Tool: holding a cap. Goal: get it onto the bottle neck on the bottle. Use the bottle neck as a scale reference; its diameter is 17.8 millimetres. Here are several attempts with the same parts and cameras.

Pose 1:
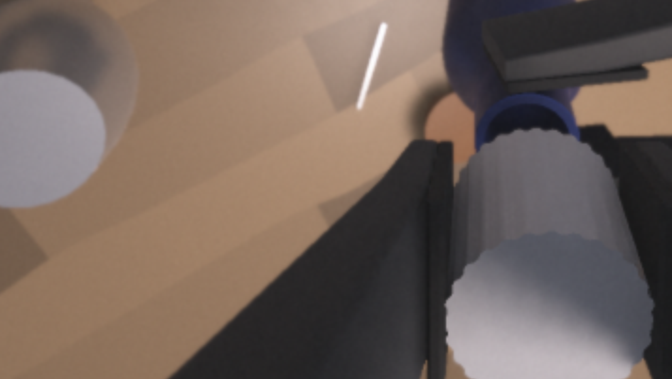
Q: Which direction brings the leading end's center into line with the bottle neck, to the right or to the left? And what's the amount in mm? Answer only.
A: 0.0 mm
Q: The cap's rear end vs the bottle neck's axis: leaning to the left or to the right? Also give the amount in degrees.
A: 0°
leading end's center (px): [534, 202]
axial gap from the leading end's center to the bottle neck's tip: 18.3 mm

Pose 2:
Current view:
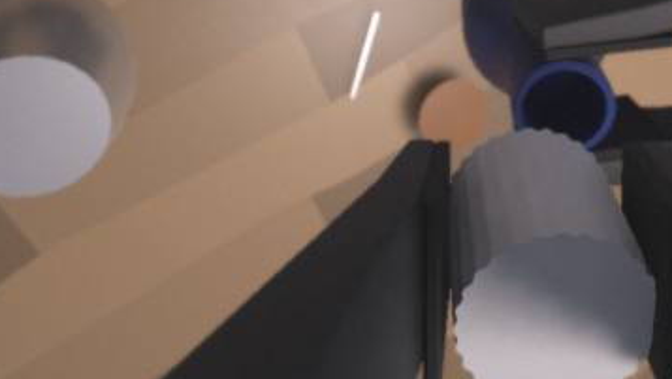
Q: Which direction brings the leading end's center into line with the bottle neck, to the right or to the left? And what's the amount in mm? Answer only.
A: right, 9.1 mm
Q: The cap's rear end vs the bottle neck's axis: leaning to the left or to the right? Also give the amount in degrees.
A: right, 2°
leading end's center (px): [527, 202]
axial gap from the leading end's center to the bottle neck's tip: 21.0 mm

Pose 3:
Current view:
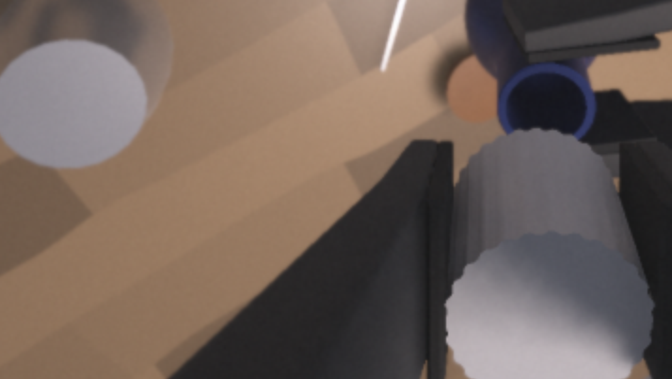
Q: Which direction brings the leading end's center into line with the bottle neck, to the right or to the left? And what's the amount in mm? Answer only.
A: right, 3.3 mm
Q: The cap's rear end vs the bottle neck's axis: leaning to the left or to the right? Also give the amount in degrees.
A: right, 2°
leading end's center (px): [534, 202]
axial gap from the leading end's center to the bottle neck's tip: 28.2 mm

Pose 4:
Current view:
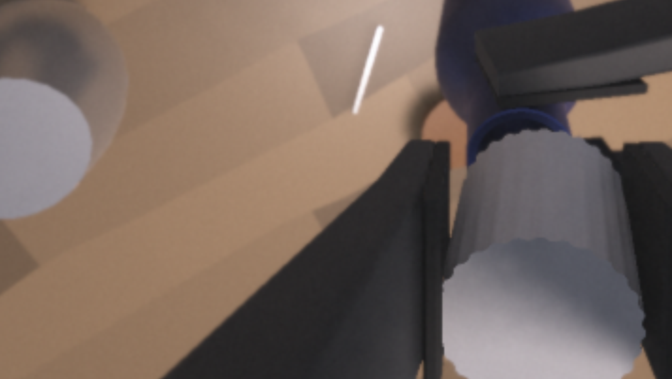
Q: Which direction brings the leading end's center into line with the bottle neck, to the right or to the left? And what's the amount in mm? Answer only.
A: left, 2.4 mm
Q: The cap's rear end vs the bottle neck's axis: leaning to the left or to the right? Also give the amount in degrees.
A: left, 5°
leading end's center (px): [542, 202]
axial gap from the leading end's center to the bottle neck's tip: 12.8 mm
